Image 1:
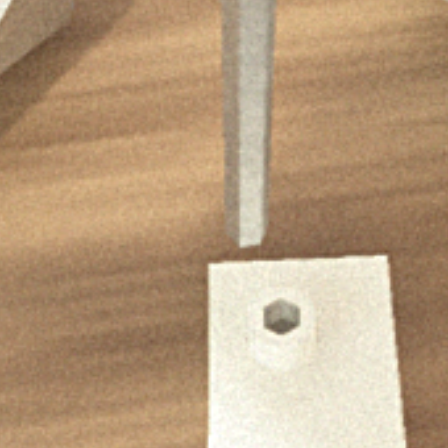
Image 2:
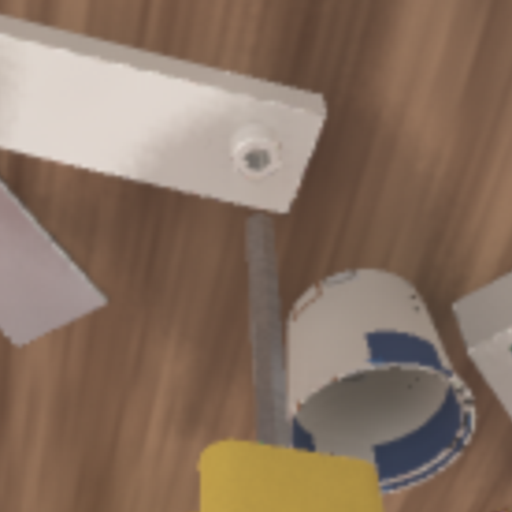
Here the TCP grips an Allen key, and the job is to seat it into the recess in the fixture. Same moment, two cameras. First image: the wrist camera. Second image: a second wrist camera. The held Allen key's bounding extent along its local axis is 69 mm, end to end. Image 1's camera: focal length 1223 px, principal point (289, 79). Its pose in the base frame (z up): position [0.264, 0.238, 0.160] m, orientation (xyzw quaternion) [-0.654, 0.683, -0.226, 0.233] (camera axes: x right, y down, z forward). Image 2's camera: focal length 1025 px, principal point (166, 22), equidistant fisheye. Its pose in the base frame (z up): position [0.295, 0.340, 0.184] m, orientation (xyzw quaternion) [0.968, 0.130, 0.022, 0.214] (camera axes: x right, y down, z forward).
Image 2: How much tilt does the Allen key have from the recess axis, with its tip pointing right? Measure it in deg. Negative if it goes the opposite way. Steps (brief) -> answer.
Tip at (259, 222)
30 mm back along its center line: (267, 348)
If it were straight, that would be at (271, 340)
The difference has a component of 5.2 px left
At about 6.71 px/mm, that's 5.2 / 6.71 = 0.8 mm
Its rear end leans asin(0.8 / 30) = 2° that way, so its tip points right
Answer: 2

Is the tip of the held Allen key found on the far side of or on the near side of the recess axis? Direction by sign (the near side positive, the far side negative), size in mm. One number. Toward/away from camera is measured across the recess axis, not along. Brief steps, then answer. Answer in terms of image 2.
Image 2: tip at (259, 222), recess at (257, 159)
Image 1: tip at (246, 230), recess at (281, 316)
Let g be the gap along the axis, d the offset away from image 2's camera, and s the offset to the right in image 2
s ≈ -0.9 mm
In image 2 it looks 10.8 mm out along the axis: 0.54 g + 0.84 d = 10.8
In image 1 it looks -3.3 mm across the axis (right is positive): 0.93 d - 0.37 s = -3.3
Solving: g = 26.1 mm, d = -3.9 mm
Answer: 3.9

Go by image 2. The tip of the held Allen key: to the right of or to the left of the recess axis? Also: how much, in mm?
left, 0.9 mm

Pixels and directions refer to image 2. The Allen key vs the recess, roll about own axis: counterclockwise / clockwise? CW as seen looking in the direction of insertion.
clockwise

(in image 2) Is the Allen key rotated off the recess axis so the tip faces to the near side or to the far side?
near side

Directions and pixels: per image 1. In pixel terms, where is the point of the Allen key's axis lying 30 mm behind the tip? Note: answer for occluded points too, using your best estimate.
(248, 65)

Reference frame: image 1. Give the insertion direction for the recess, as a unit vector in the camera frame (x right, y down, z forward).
[0.02, 0.61, 0.79]

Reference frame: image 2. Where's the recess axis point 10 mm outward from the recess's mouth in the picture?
(260, 188)

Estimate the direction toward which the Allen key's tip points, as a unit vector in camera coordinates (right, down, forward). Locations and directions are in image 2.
[0.03, -0.47, 0.88]

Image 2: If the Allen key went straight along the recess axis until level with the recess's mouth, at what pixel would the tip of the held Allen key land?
(250, 143)

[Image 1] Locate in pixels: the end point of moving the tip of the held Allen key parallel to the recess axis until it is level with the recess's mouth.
(257, 334)

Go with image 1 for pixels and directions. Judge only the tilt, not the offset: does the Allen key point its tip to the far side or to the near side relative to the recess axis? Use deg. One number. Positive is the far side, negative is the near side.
0
